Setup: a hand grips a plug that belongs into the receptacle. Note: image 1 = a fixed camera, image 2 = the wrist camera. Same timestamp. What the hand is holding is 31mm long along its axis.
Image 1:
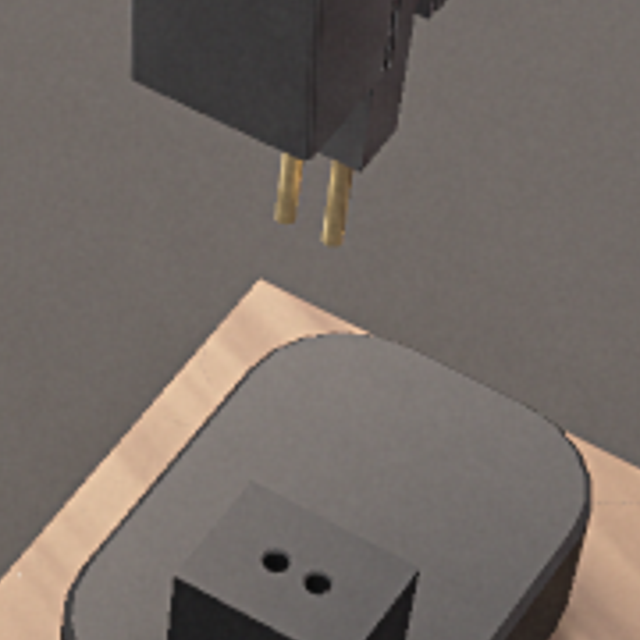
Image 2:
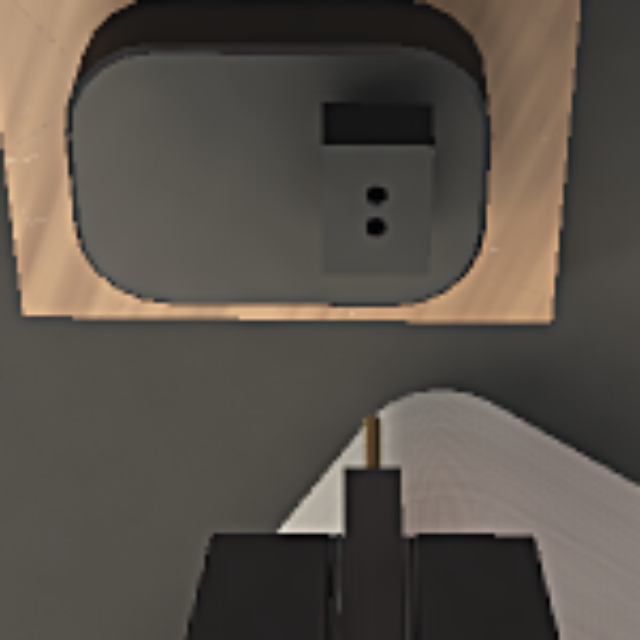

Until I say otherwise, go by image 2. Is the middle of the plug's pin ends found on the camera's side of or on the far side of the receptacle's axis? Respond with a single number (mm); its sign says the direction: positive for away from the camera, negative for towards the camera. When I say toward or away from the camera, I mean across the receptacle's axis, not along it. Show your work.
Image 2: tip at (373, 438), receptacle at (376, 212)
Image 1: tip at (308, 228), receptacle at (297, 571)
Let g be the gap along the axis, d the offset away from image 2's camera, and s the offset to the right in image 2
s ≈ -0.2 mm
In image 2 it looks 18.8 mm out along the axis: 0.48 g + 0.87 d = 18.8
In image 1 it looks -2.5 mm across the axis (right is positive): -0.92 d - 0.4 s = -2.5
Solving: g = 34.1 mm, d = 2.8 mm
So: 2.8
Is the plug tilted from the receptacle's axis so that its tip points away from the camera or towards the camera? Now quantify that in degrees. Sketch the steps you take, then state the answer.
Tip at (373, 438)
20 mm back along its center line: (372, 595)
If it were straight, that would be at (372, 595)
The difference has a component of 0.0 px away from the camera
At about 10.03 px/mm, that's 0.0 / 10.03 = 0.0 mm
Its tail end leans asin(0.0 / 20) = 0° that way
So: 0°
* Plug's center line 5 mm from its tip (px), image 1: (316, 173)
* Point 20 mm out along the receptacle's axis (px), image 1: (324, 388)
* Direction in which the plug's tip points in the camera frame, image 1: [-0.03, 0.58, 0.81]
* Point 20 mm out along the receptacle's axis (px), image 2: (375, 322)
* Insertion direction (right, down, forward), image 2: [0.04, -0.62, 0.78]
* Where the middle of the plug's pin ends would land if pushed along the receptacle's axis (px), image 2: (374, 237)
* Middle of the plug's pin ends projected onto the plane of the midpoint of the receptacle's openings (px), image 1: (264, 552)
